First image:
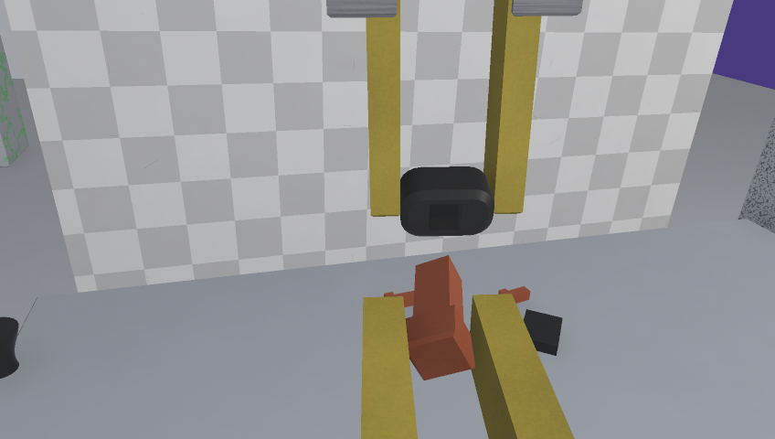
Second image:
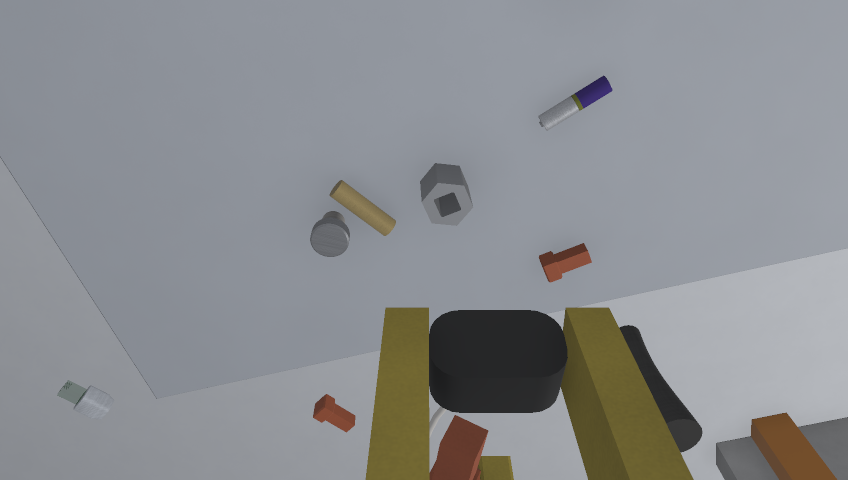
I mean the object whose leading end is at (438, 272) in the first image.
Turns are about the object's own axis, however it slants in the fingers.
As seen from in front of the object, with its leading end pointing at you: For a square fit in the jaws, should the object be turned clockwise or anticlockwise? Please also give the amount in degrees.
Anticlockwise, 26 degrees
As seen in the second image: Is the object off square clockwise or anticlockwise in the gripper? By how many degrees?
Clockwise, 26 degrees
